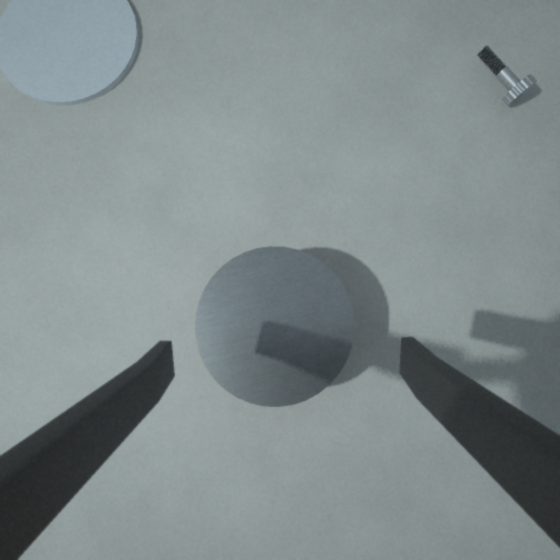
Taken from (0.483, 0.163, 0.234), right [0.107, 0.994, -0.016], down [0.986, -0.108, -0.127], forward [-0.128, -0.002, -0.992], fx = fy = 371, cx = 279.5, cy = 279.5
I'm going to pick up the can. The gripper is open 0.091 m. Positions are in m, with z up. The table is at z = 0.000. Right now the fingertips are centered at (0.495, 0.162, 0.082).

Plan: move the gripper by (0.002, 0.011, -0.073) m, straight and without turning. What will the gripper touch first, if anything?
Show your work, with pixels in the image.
Path of the gripper's tip: (286, 357) to (304, 348)
Height above the table: 0.082 m to 0.009 m
After 0.045 m, a finger hits the can at (205, 367).
Answer: The can

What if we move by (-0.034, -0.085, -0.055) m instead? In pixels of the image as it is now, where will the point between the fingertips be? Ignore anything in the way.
(129, 305)

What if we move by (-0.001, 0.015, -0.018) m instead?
(319, 348)

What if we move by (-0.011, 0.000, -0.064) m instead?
(284, 329)

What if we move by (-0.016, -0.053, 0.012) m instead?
(140, 333)
